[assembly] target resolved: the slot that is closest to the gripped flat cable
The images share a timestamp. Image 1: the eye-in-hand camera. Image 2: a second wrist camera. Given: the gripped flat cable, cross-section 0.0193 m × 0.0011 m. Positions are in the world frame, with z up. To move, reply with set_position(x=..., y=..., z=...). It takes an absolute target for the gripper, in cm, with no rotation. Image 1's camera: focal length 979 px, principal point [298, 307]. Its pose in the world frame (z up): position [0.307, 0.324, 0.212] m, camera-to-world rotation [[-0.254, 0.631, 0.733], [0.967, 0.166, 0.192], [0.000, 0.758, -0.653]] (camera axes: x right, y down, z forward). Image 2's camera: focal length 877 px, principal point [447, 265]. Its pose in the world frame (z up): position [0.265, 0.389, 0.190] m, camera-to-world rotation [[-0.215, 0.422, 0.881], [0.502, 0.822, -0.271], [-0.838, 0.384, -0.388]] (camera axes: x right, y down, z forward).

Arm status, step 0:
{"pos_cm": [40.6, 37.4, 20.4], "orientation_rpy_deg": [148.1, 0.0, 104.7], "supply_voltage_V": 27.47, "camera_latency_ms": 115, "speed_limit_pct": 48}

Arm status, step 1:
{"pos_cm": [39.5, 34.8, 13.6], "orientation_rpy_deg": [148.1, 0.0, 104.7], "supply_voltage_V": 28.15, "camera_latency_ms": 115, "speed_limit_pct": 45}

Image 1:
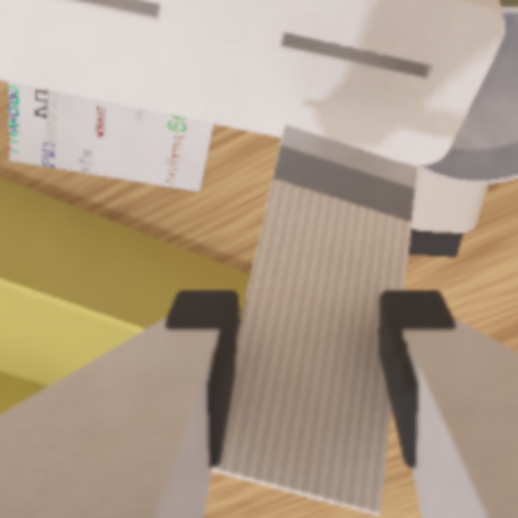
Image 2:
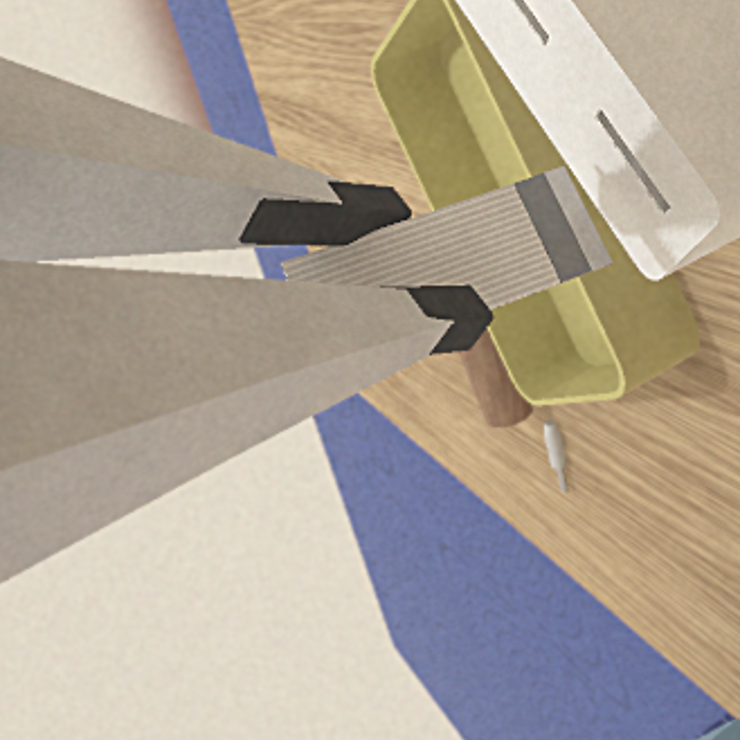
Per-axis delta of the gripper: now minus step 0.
[-1.1, -2.6, -6.8]

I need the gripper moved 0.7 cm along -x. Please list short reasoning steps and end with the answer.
Now at [39.5, 34.8, 13.6]
Move by [-0.7, 0.0, 0.0]
x: 39.5 - 0.7 = 38.8
y: 34.8 + 0.0 = 34.8
z: 13.6 + 0.0 = 13.6
=> set_position(x=38.8, y=34.8, z=13.6)

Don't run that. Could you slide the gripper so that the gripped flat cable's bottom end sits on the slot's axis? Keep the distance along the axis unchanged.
set_position(x=38.5, y=34.6, z=13.6)
